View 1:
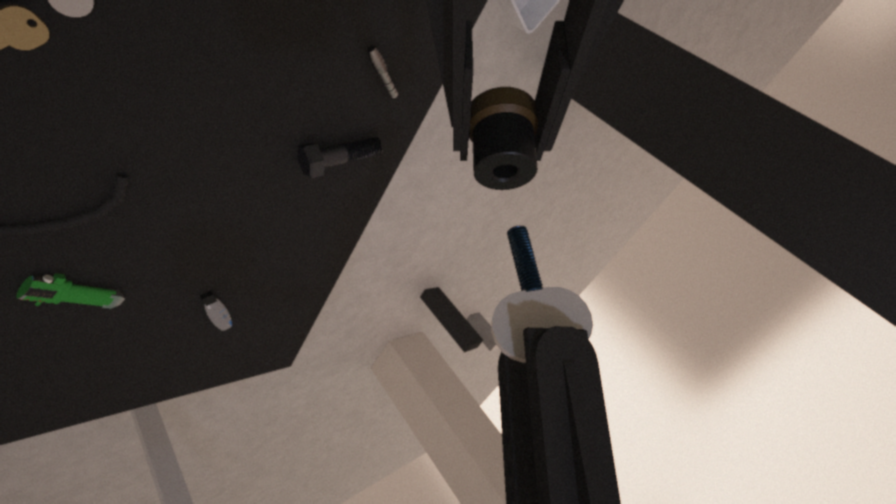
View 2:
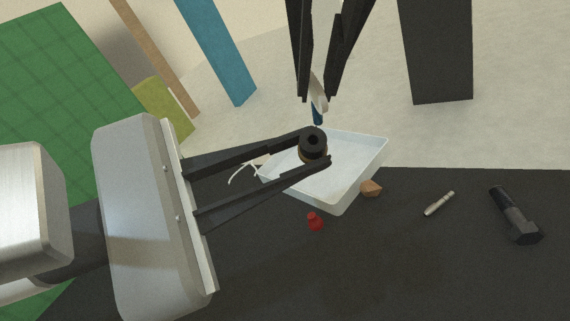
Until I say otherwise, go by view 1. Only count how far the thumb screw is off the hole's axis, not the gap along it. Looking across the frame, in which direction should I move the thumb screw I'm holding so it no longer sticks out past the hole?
To the left.

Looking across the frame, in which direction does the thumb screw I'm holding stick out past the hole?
To the right.

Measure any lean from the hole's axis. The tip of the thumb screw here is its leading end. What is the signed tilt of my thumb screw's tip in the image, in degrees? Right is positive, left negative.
-9.0°

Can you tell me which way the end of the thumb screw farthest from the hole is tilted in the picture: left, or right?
Right

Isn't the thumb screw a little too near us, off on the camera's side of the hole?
No

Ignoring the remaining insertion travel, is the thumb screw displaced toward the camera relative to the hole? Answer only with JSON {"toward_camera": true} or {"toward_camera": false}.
{"toward_camera": false}
